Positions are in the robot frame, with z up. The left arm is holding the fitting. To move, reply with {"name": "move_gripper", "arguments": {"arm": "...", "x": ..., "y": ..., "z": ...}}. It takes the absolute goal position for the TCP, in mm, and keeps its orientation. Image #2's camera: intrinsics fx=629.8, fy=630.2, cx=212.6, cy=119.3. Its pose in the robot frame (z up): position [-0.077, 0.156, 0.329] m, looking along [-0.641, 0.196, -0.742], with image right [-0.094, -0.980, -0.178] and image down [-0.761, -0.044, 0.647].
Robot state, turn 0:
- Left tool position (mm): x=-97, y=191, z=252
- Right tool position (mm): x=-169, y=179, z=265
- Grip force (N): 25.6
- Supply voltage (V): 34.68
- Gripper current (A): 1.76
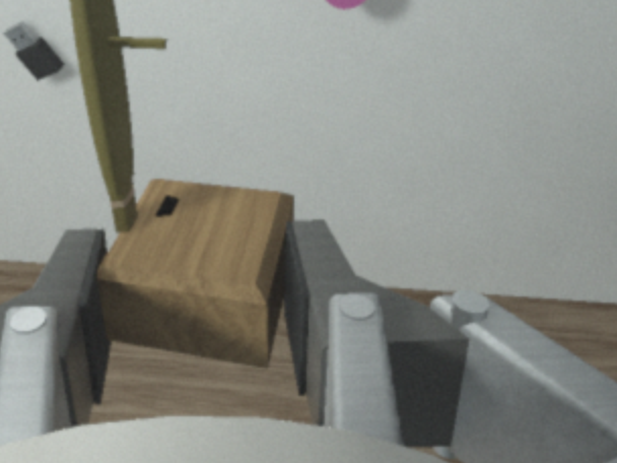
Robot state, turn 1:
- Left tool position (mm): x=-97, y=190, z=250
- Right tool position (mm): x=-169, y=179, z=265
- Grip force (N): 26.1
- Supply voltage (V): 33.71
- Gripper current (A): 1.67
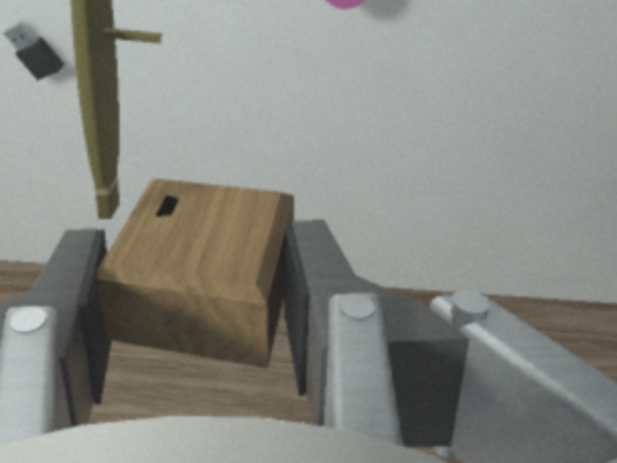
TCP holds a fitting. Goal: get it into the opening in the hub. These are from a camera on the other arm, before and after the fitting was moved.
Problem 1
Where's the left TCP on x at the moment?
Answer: -97 mm

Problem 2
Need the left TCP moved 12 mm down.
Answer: {"name": "move_gripper", "arguments": {"arm": "left", "x": -97, "y": 190, "z": 238}}
